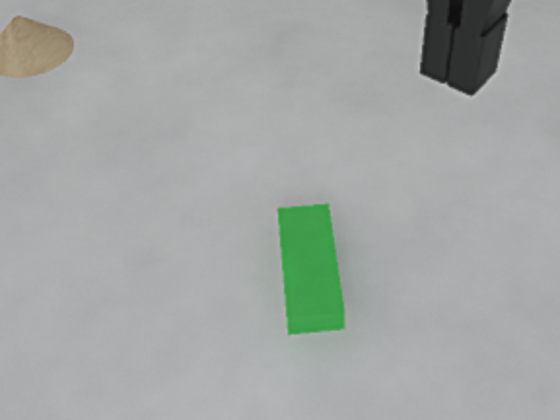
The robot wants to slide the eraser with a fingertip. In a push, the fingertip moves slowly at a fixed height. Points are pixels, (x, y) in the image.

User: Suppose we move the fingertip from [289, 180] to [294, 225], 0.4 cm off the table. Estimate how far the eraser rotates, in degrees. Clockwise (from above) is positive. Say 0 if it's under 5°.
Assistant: 0
